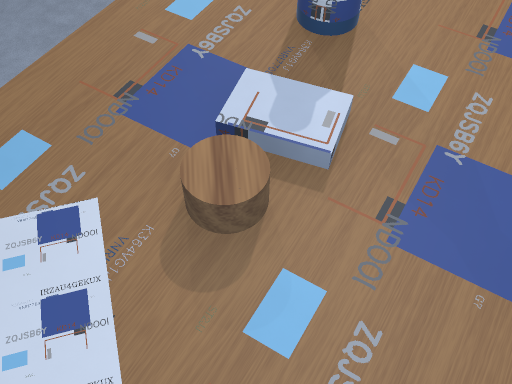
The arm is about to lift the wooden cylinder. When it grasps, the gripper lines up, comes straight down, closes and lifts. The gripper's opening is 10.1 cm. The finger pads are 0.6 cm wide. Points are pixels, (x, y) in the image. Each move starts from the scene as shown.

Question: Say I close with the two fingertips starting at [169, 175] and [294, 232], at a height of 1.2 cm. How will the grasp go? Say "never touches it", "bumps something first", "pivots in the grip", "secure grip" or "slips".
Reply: secure grip

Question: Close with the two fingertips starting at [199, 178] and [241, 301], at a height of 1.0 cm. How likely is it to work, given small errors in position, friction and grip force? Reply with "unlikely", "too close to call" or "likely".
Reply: unlikely

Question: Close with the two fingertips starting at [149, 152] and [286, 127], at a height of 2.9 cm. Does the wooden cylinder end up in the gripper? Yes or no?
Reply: No
